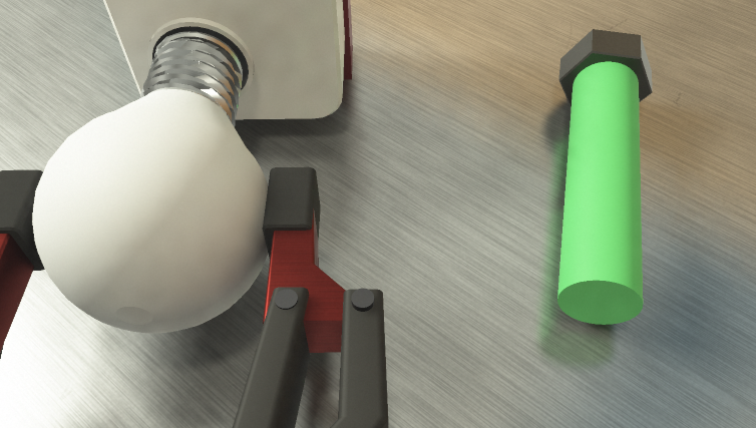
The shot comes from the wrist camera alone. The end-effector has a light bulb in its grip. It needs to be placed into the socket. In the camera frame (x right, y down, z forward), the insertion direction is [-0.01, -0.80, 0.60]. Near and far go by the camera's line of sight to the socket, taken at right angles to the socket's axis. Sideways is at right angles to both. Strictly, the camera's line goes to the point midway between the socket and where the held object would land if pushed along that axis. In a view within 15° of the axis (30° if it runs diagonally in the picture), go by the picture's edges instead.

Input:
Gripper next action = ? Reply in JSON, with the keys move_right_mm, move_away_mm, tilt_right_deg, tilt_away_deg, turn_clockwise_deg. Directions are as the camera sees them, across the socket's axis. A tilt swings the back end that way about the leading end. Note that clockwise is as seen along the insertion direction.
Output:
{"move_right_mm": 0.3, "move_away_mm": 0.2, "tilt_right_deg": 1, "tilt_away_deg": 1, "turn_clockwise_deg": 0}
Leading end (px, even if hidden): [199, 66]
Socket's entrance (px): [201, 66]
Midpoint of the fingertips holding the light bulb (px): [165, 190]
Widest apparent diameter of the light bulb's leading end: 85 px
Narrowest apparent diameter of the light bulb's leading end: 62 px
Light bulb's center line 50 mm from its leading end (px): [166, 194]
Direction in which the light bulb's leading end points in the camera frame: [-0.01, -0.79, 0.62]
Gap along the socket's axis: 0.4 mm
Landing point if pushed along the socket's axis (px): [200, 65]
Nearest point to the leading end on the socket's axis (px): [200, 67]
